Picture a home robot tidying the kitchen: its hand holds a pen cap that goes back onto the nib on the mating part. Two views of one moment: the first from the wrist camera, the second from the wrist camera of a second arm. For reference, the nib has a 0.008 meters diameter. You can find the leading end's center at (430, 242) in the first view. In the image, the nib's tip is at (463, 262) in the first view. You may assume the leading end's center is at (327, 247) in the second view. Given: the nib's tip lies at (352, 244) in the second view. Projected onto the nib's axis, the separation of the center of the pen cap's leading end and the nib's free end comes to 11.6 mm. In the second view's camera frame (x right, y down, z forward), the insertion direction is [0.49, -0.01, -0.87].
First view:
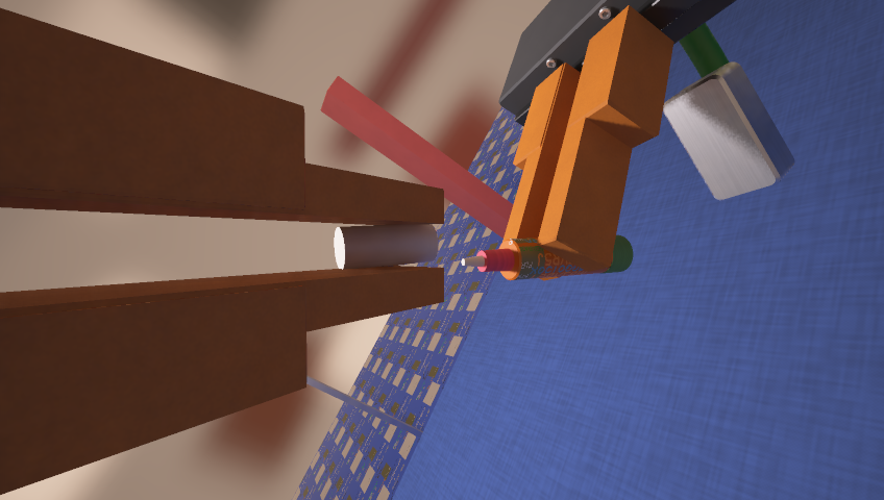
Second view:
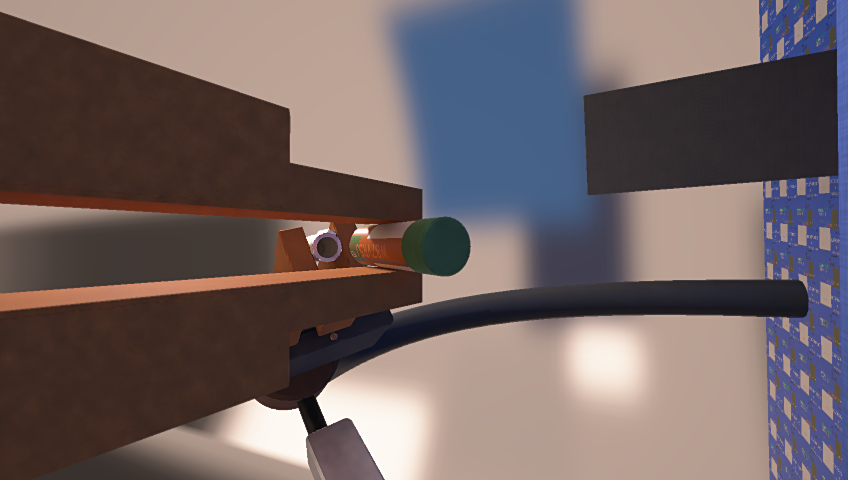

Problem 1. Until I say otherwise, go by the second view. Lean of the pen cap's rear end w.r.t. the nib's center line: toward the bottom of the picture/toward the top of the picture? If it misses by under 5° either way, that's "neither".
neither
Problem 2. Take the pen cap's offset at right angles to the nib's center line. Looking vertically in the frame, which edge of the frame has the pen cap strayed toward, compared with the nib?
The bottom edge
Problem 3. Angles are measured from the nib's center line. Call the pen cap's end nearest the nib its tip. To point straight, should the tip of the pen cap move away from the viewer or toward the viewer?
away
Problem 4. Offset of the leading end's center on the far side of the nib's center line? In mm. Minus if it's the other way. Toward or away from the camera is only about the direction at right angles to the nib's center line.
-6.9
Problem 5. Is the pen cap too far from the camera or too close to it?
Too close to the camera, by 6.9 mm.
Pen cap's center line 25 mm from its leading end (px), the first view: (353, 247)
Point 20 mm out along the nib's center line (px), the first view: (406, 265)
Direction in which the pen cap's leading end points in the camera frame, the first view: [0.89, -0.07, 0.46]
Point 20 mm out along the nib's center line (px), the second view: (337, 244)
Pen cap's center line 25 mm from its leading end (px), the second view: (315, 248)
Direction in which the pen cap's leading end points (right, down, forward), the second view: [0.45, -0.03, -0.89]
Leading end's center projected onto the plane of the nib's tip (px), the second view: (335, 247)
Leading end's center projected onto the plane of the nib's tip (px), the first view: (462, 241)
